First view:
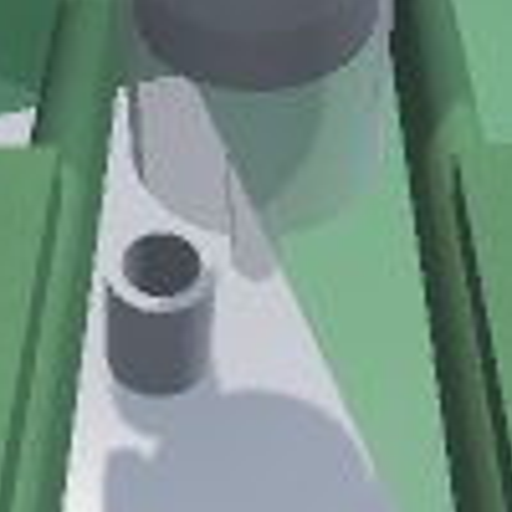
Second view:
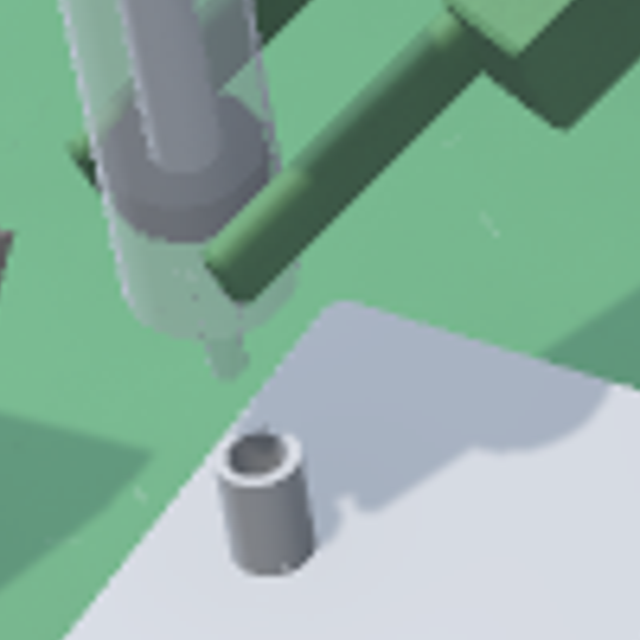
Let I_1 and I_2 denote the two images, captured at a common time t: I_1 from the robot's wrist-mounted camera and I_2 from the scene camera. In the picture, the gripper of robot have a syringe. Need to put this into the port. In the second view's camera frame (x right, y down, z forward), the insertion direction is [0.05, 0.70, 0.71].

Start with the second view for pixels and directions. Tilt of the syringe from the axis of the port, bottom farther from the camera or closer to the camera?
farther

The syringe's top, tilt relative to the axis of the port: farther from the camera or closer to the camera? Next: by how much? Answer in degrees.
closer, 5°

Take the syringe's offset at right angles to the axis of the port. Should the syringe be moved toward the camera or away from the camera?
toward the camera

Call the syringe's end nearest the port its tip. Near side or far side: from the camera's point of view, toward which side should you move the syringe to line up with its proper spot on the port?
Near side

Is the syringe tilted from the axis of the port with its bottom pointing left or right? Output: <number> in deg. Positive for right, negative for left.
1

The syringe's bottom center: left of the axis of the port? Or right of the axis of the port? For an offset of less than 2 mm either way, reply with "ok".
ok

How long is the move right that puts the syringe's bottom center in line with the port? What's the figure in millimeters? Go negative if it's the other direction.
1
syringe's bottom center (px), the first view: (257, 262)
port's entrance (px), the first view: (161, 264)
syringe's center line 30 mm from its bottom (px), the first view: (255, 20)
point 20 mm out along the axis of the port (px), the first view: (165, 128)
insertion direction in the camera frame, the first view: [-0.06, 0.75, 0.66]
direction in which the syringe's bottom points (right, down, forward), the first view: [0.00, 0.78, 0.62]
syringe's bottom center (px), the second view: (229, 367)
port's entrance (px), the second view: (256, 454)
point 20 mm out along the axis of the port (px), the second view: (235, 332)
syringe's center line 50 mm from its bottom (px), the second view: (170, 72)
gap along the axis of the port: 6 mm
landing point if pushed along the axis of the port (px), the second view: (235, 404)
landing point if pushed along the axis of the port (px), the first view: (253, 300)
